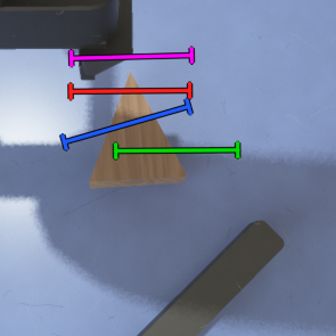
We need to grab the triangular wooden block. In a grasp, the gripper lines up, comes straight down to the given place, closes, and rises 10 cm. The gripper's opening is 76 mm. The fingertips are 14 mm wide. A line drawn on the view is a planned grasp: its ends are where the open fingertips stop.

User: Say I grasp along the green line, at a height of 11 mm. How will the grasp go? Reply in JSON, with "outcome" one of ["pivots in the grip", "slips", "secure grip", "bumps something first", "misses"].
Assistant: {"outcome": "bumps something first"}
